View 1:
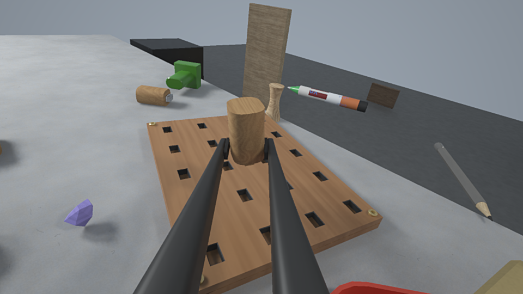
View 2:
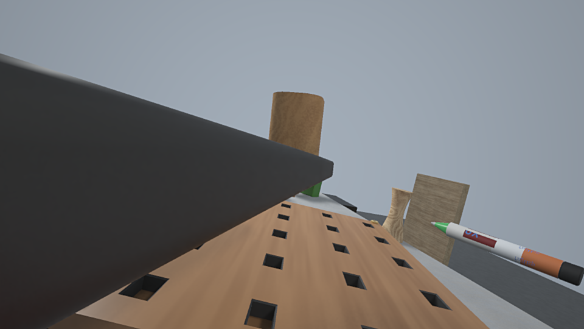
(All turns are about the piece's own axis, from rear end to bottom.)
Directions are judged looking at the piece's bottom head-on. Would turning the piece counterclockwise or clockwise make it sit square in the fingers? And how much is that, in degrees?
Counterclockwise, 17 deg

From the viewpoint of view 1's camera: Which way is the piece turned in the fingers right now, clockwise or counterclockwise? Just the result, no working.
Counterclockwise

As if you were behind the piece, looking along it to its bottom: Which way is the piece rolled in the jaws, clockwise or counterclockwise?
Counterclockwise

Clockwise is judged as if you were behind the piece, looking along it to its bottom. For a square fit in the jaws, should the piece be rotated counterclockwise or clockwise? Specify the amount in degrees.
Clockwise, 17 deg
